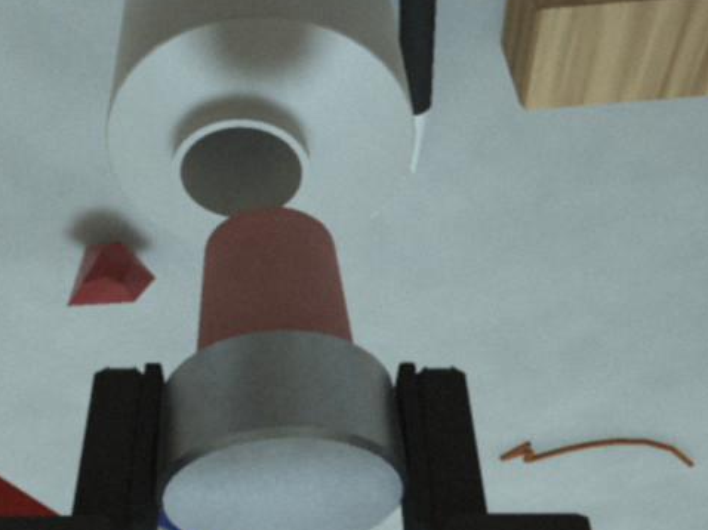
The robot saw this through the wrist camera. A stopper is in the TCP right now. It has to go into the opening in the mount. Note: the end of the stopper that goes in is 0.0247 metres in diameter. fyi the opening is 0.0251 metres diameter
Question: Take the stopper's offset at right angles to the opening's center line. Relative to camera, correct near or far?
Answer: Far
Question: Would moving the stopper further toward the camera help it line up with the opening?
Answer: No
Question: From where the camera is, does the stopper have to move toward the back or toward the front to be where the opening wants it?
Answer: back
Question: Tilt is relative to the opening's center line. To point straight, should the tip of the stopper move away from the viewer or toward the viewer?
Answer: toward
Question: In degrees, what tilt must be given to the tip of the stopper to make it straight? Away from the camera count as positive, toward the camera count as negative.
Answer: -2°
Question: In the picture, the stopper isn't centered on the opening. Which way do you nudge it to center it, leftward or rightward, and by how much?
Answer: Leftward, 5.1 mm
